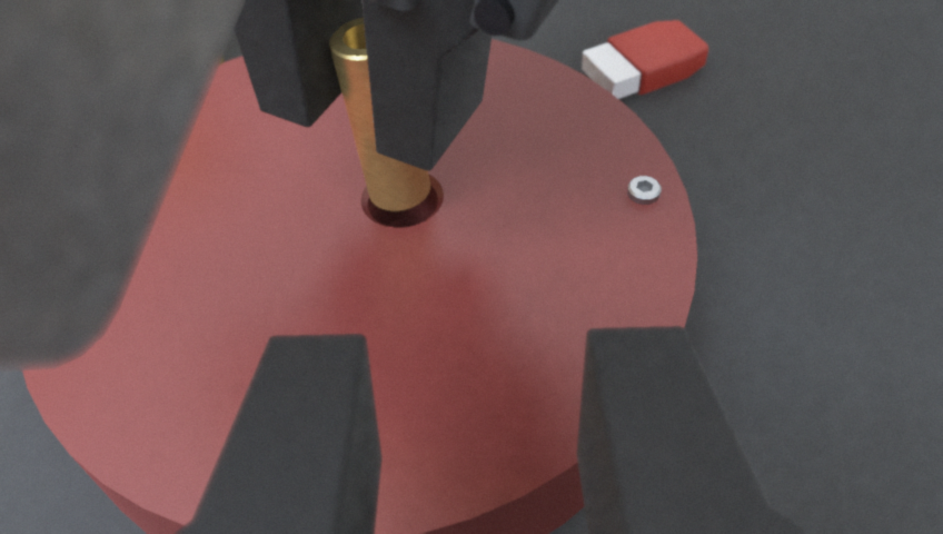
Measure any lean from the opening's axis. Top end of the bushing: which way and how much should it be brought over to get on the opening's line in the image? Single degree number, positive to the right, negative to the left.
3.0°
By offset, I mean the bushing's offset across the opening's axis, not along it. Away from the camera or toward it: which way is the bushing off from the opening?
toward
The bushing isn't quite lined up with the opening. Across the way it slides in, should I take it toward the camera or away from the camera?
away
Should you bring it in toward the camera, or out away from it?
Out away from it
